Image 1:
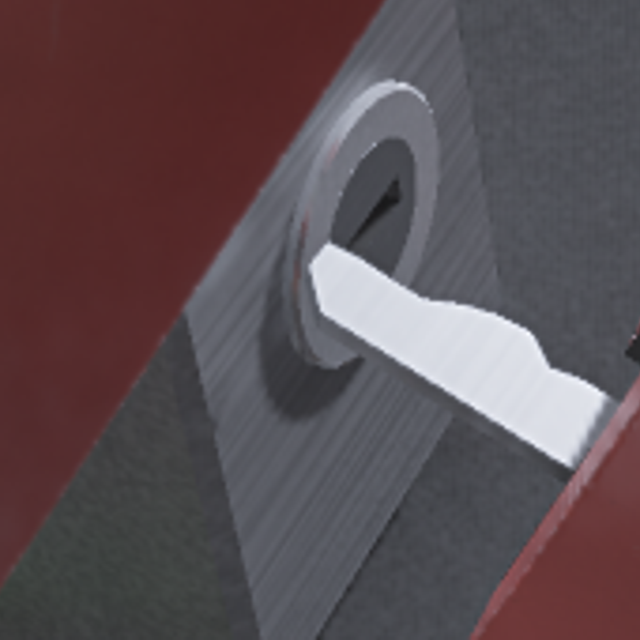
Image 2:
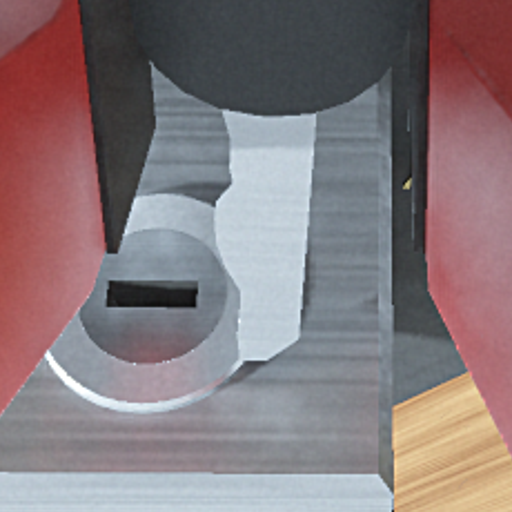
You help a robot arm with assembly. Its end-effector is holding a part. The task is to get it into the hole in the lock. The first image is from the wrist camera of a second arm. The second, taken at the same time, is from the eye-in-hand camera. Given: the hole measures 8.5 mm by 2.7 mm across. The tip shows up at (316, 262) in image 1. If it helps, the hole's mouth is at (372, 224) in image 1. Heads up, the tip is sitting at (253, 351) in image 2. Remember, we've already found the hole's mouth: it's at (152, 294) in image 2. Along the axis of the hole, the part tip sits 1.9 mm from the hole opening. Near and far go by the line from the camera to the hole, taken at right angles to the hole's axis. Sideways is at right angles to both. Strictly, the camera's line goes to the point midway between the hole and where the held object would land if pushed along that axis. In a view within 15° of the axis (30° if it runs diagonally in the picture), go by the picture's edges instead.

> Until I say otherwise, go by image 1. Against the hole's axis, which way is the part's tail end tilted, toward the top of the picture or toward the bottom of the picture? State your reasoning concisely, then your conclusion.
Tip at (316, 262)
20 mm back along its center line: (539, 400)
If it were straight, that would be at (553, 322)
The difference has a component of 80.4 px toward the bottom of the picture
At about 14.61 px/mm, that's 80.4 / 14.61 = 5.5 mm
Its tail end leans asin(5.5 / 20) = 16° that way, so its tip points toward the top of the picture
So: down

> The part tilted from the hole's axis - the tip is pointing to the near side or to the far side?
near side

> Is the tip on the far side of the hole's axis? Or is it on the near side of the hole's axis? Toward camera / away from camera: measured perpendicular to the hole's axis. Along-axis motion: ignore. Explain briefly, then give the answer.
Image 1: tip at (316, 262), hole at (372, 224)
Image 2: tip at (253, 351), hole at (152, 294)
Let g be the gap along the axis, d the offset away from image 1's camera, and s the offset downward in image 1
s ≈ 3.6 mm
In image 1 it looks -3.2 mm out along the axis: 0.9 g + 0.44 d = -3.2
In image 2 it looks -7.6 mm out along the axis: 0.44 g + 0.85 d + 0.3 s = -7.6
Solving: g = 1.9 mm, d = -11.2 mm
So: near side

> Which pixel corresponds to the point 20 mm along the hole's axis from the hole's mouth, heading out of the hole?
(598, 280)

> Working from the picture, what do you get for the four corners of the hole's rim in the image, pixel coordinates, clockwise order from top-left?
(396, 174), (401, 199), (347, 276), (342, 250)

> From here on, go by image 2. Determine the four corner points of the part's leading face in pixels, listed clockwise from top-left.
(241, 342), (267, 343), (266, 361), (239, 359)

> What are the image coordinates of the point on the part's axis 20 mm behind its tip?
(262, 181)

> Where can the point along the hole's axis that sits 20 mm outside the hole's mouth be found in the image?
(123, 190)

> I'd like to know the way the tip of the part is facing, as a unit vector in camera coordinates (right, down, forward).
[-0.09, 0.81, 0.57]

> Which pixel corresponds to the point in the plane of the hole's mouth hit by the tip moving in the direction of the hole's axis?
(254, 359)

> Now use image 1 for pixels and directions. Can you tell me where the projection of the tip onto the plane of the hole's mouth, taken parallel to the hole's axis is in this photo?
(294, 256)

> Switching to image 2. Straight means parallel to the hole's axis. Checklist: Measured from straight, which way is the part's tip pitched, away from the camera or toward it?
The tip is pitched 19° toward the camera.

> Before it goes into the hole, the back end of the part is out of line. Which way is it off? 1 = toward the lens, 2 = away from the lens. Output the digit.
2

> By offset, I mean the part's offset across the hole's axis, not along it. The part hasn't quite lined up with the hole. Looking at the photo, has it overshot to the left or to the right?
It has overshot to the right.

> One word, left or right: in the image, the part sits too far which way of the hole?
right
